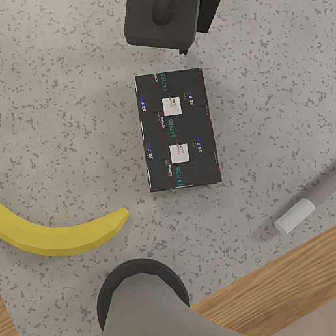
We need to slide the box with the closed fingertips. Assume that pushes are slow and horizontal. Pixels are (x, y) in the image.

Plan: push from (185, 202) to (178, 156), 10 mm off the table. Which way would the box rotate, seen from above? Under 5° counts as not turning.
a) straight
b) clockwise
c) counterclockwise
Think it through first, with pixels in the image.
In the image, it goes mostly up.
The center of mass is at (175, 130).
The push's line passes through the center of mass.
Pushing up, through the center of mass, slides it with almost no turn.
Answer: a
